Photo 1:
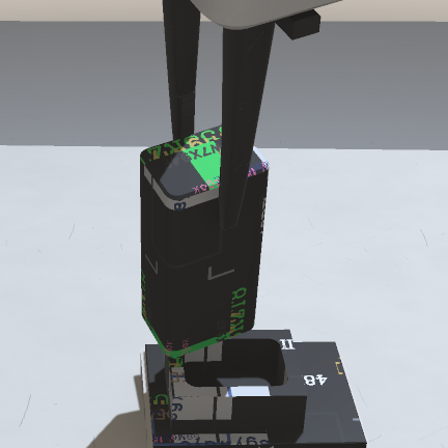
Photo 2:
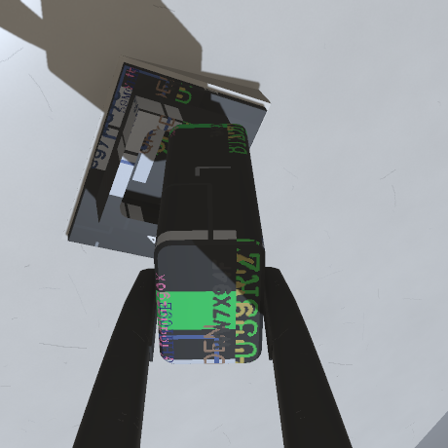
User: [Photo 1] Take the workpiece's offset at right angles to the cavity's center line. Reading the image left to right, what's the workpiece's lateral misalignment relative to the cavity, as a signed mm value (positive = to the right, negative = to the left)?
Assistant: -15 mm
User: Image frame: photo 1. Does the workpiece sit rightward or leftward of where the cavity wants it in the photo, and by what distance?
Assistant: Leftward, 15 mm
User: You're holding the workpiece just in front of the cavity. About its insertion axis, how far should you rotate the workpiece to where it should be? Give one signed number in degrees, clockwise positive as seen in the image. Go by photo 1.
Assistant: +22°
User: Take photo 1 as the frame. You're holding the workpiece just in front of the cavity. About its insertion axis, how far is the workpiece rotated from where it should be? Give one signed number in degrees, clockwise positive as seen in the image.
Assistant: -22°
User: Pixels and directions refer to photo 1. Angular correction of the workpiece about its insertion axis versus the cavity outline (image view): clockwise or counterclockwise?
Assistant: clockwise
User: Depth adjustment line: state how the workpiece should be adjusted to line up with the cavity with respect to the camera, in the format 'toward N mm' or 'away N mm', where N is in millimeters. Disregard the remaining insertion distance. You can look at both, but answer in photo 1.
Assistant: toward 7 mm
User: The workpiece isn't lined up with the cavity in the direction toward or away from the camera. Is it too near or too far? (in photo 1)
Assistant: Too far
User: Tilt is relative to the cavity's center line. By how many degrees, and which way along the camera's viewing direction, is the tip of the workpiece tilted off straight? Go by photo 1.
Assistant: 13° away from the camera
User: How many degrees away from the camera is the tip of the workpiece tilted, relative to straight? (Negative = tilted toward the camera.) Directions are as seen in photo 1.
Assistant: 13°
